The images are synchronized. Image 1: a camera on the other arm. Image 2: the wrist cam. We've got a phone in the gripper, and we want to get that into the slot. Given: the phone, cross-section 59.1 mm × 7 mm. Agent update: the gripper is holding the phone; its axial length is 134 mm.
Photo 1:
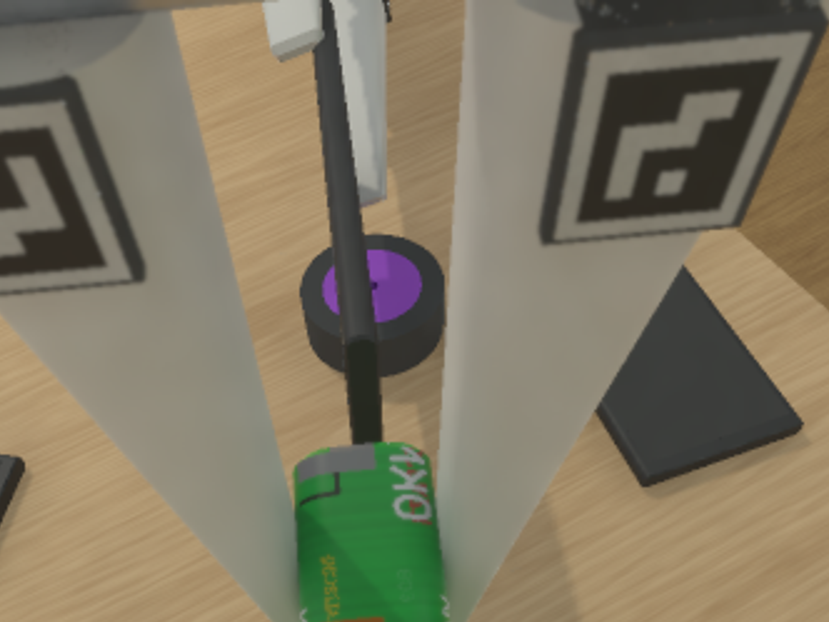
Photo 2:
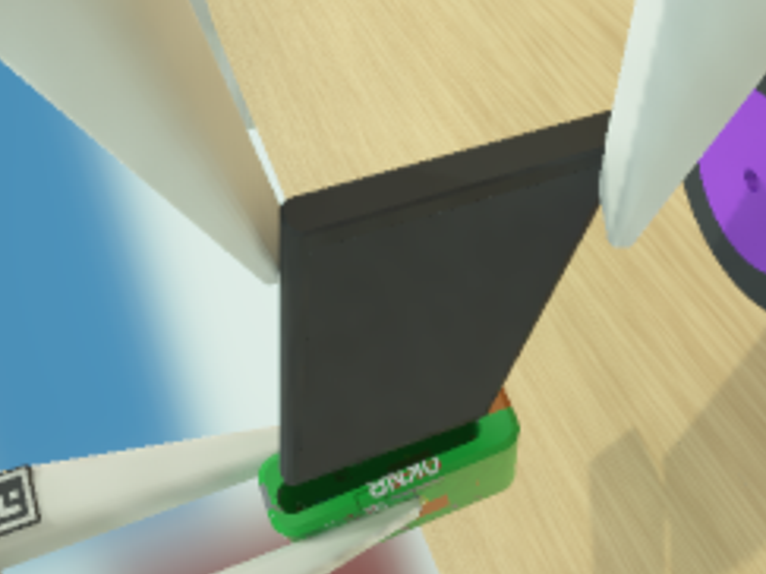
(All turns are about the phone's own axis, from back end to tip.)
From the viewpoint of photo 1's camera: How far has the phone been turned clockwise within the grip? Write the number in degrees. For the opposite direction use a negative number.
17.2
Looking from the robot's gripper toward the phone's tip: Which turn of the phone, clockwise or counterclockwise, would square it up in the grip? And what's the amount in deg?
17.2° clockwise
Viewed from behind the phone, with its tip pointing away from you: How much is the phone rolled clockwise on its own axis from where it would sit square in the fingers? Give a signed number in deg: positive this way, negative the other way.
-17.2
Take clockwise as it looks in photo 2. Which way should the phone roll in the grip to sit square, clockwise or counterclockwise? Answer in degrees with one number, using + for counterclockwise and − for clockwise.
-17.2
